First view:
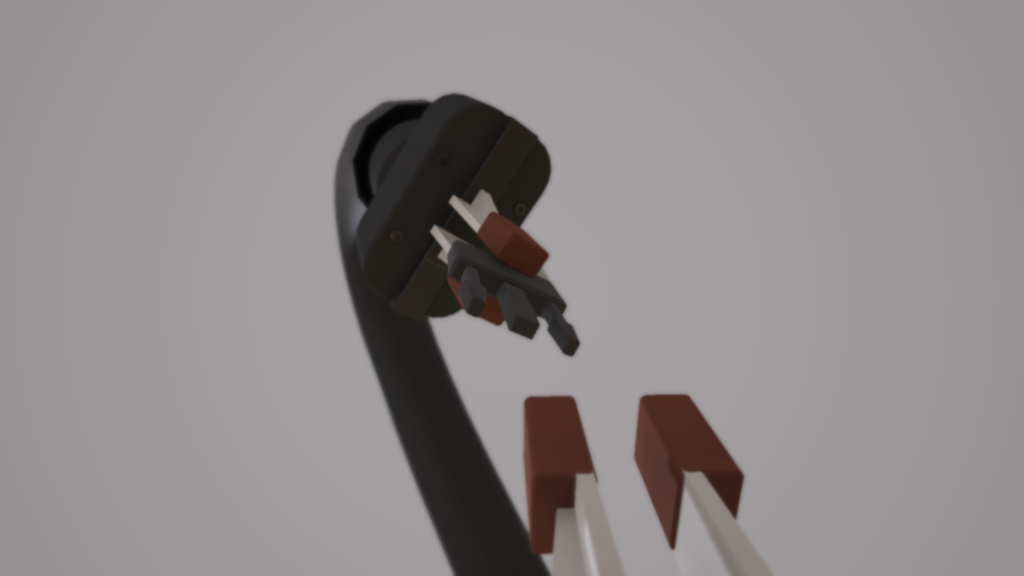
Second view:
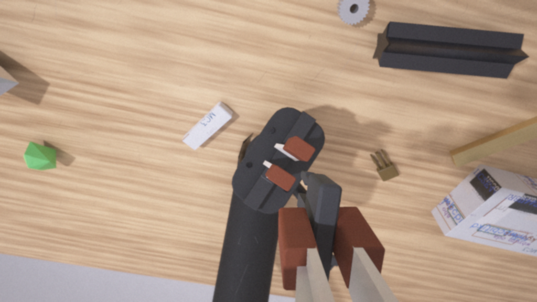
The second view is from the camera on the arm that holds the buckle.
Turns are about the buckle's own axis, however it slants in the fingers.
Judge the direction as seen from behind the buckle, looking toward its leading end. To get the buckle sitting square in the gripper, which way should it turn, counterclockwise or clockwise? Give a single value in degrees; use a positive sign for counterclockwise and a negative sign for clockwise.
7
